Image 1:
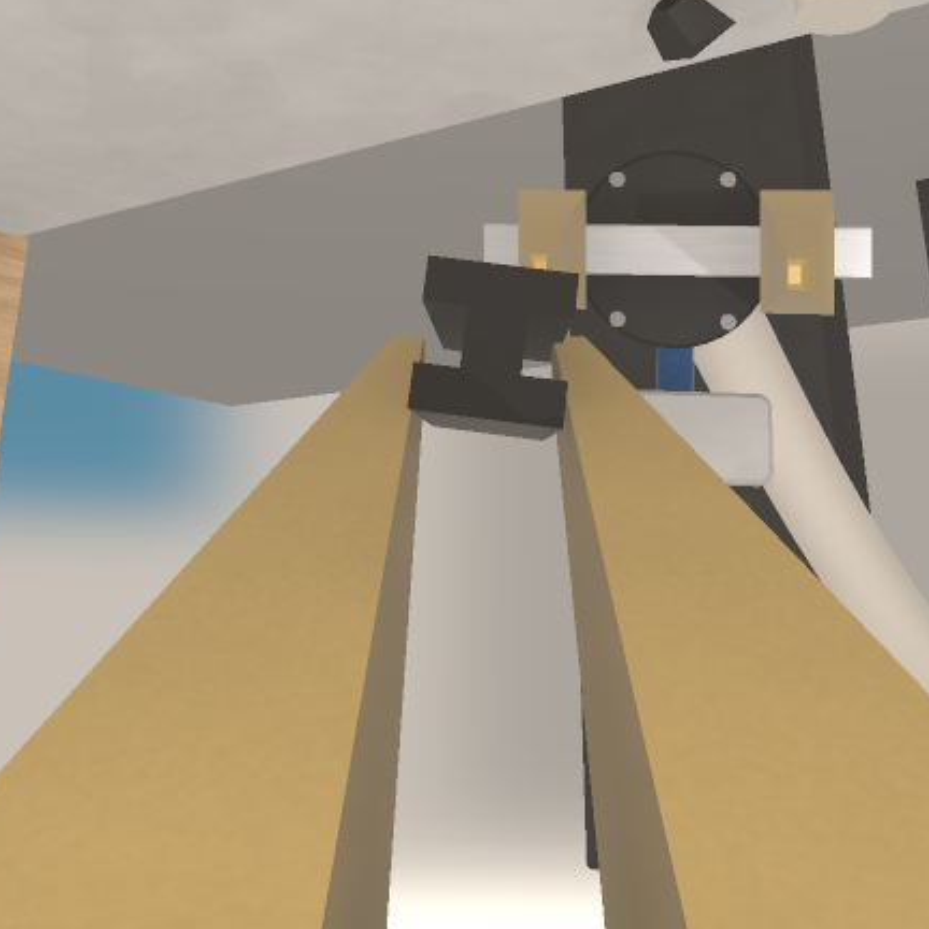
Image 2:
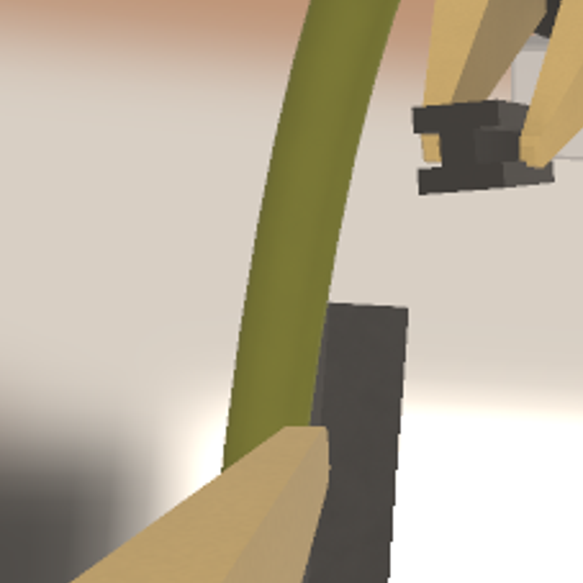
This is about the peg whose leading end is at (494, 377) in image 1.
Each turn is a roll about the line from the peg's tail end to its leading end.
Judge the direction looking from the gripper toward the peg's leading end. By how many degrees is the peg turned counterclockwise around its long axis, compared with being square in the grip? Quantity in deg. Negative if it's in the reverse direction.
-7
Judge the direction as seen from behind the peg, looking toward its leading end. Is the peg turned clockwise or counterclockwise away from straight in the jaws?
clockwise
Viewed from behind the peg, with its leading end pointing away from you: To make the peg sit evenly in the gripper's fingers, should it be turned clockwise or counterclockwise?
counterclockwise
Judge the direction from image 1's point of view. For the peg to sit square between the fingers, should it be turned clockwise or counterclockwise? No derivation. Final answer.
counterclockwise
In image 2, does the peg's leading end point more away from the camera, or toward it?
toward
